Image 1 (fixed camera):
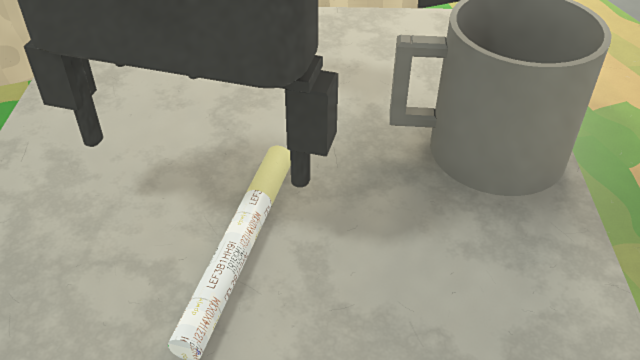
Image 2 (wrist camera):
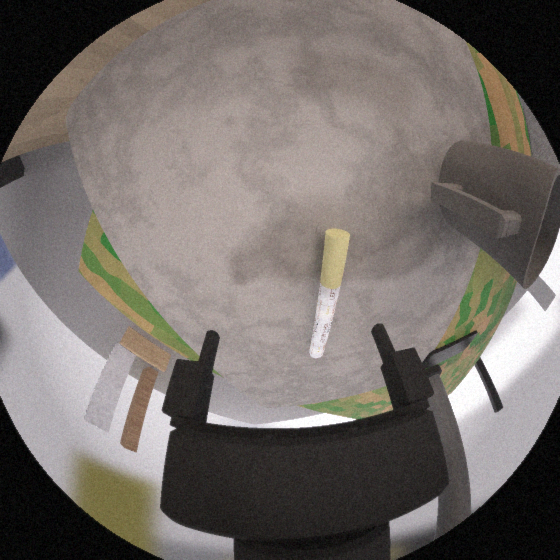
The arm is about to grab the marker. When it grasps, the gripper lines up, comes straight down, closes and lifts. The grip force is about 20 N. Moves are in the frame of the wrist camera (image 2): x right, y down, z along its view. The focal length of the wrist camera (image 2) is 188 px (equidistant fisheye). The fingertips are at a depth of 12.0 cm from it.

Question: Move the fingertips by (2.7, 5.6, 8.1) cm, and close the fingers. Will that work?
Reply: No.
